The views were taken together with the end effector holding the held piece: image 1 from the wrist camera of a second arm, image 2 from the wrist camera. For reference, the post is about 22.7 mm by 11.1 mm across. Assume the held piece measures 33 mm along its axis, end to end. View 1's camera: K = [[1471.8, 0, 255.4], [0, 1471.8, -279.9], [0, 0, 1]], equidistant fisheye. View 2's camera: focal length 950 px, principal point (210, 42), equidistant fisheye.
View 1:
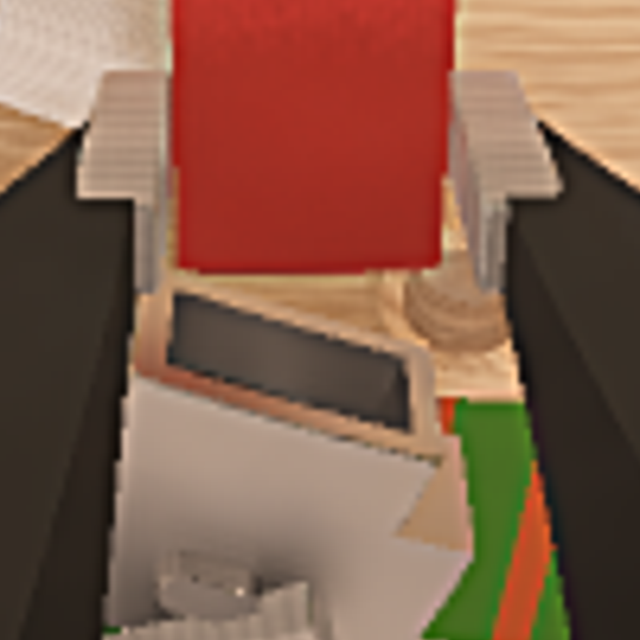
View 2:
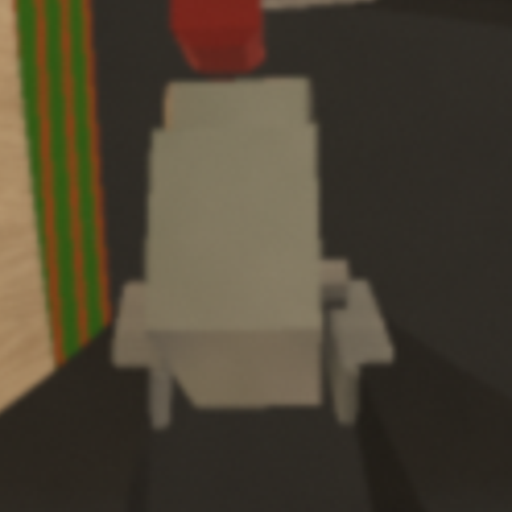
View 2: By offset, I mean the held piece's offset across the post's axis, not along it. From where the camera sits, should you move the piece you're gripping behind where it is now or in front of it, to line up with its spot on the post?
Behind
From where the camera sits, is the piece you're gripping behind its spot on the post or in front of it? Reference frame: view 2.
In front
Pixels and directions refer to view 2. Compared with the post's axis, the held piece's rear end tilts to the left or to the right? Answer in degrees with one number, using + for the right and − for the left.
-1
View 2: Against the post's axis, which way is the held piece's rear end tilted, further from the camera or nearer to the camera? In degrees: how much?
nearer, 20°
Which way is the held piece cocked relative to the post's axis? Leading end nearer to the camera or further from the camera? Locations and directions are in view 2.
further
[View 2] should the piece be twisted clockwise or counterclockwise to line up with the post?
clockwise
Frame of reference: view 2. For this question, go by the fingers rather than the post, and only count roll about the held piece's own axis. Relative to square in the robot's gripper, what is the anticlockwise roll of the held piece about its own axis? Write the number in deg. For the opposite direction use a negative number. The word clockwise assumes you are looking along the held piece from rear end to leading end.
6
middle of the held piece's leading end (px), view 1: (291, 361)
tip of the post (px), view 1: (306, 252)
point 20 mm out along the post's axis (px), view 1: (303, 417)
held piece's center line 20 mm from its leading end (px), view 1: (219, 504)
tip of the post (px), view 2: (221, 60)
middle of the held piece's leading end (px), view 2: (247, 133)
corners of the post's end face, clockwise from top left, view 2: (189, 47), (245, 46), (249, 71), (201, 72)
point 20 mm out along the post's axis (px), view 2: (223, 207)
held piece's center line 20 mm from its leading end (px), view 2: (247, 276)
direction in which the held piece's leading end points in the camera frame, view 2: [0.02, -0.85, 0.52]
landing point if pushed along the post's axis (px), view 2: (245, 57)
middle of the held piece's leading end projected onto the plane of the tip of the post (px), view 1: (293, 273)
